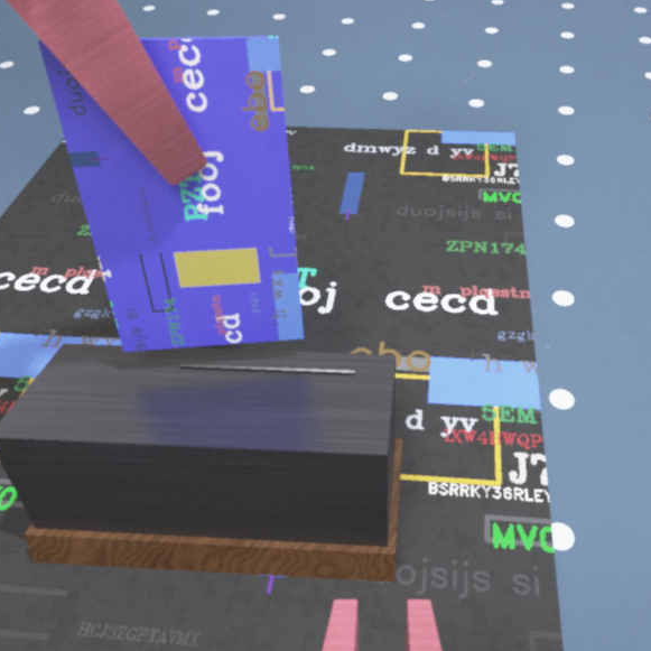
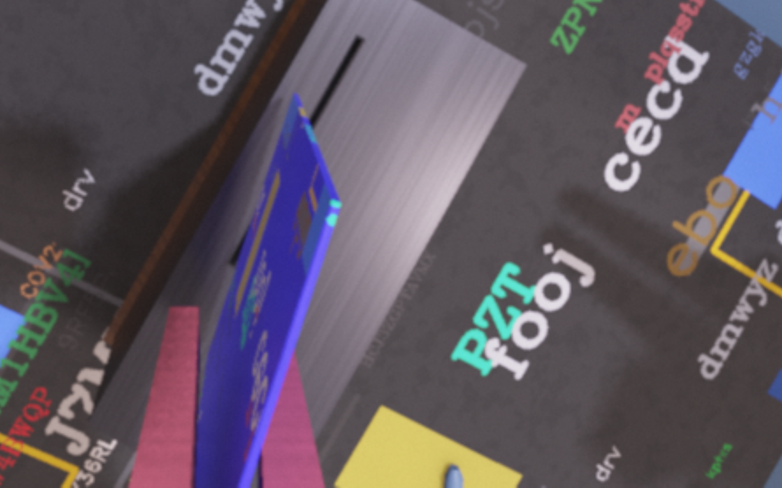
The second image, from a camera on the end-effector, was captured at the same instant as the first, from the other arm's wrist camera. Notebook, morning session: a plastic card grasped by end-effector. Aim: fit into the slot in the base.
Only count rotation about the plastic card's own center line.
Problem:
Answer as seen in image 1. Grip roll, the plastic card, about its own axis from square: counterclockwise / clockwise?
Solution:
clockwise

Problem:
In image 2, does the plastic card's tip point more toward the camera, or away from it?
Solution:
away

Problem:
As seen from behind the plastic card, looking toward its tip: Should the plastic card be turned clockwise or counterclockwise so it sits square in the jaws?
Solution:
counterclockwise

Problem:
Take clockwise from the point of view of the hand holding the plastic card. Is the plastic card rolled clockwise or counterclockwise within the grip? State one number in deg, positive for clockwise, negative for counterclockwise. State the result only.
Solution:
18
